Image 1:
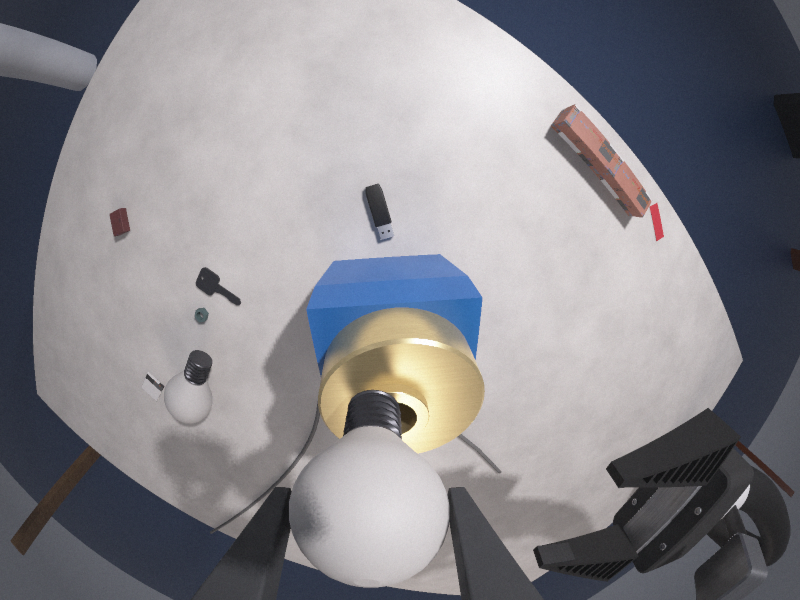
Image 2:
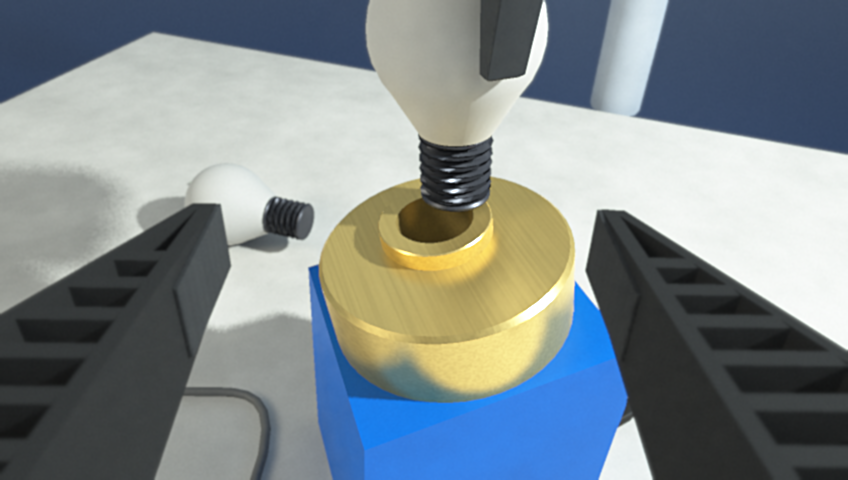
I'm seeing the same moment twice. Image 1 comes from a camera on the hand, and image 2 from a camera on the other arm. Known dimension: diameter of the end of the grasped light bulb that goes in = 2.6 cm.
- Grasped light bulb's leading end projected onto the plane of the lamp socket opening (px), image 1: (373, 406)
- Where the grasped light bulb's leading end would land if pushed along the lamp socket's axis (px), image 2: (455, 197)
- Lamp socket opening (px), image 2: (434, 218)
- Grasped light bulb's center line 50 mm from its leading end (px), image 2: (455, 58)
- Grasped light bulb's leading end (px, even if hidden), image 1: (373, 409)
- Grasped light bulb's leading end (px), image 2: (455, 194)
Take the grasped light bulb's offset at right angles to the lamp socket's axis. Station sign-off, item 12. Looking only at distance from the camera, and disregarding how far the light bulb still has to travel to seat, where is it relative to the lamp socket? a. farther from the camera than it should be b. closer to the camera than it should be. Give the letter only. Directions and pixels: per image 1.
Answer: b
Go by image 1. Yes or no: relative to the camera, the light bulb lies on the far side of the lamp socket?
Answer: No
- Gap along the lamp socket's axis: 1.6 mm
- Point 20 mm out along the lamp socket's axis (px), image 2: (427, 170)
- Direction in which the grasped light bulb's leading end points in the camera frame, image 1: [-0.02, -0.36, 0.93]
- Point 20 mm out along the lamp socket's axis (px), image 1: (392, 451)
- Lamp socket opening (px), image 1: (390, 420)
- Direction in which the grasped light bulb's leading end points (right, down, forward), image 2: [0.03, 0.82, 0.58]
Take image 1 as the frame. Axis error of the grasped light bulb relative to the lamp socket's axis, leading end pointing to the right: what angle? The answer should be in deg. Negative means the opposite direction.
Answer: 2
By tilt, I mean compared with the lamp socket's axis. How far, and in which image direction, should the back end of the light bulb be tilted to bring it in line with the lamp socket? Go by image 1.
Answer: 2° to the right
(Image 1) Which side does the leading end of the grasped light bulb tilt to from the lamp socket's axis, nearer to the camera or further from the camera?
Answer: Further
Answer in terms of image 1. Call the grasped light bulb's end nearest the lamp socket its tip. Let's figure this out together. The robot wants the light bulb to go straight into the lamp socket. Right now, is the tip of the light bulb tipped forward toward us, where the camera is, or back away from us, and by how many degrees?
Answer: Back away from us, 7 degrees.
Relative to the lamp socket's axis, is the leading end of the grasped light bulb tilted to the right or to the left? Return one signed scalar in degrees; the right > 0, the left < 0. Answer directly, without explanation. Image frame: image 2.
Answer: -6
